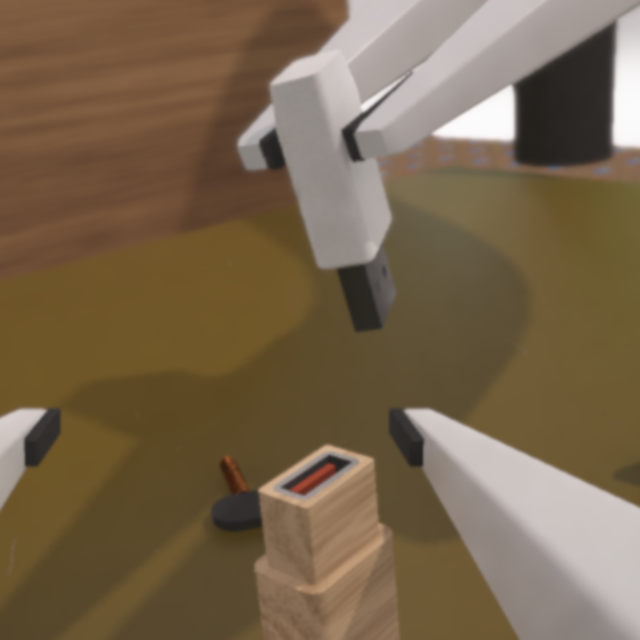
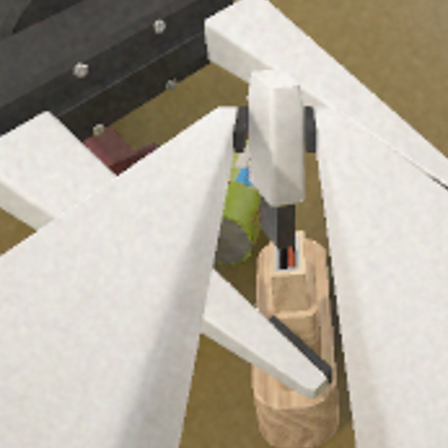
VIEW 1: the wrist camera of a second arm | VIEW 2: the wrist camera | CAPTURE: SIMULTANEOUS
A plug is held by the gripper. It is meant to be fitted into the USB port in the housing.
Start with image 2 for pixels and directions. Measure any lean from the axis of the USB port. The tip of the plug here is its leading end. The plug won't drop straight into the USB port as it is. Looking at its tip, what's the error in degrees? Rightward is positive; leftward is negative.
-6°
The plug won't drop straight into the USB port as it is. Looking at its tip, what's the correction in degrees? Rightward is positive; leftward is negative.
+6°
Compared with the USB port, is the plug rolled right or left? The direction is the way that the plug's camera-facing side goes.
right
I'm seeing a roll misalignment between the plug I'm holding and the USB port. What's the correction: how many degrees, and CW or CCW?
22° CW
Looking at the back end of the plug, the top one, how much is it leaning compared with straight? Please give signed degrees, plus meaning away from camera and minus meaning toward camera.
+11°
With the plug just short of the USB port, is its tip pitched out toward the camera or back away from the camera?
Out toward the camera
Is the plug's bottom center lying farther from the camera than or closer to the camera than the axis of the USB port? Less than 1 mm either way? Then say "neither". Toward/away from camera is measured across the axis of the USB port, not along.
closer
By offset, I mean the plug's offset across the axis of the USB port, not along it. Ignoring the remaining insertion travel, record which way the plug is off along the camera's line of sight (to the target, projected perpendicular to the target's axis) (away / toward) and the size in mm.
Toward, 17 mm
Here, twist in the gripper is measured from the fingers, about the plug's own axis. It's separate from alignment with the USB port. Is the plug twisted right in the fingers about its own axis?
yes
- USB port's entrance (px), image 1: (317, 474)
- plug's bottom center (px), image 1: (376, 312)
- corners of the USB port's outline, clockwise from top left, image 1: (279, 487), (329, 454), (353, 461), (304, 496)
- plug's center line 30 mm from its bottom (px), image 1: (325, 133)
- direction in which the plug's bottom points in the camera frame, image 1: [0.31, 0.87, 0.37]
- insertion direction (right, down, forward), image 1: [0.12, 0.95, 0.30]
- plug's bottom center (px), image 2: (277, 236)
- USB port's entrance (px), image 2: (287, 252)
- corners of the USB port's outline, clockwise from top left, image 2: (278, 238), (295, 237), (296, 268), (278, 269)
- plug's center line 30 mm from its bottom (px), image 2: (275, 119)
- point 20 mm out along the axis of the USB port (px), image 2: (280, 194)
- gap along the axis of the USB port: 21 mm
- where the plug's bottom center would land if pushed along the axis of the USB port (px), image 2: (285, 300)
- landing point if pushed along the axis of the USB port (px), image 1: (384, 431)
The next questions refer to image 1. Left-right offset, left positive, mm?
-11 mm
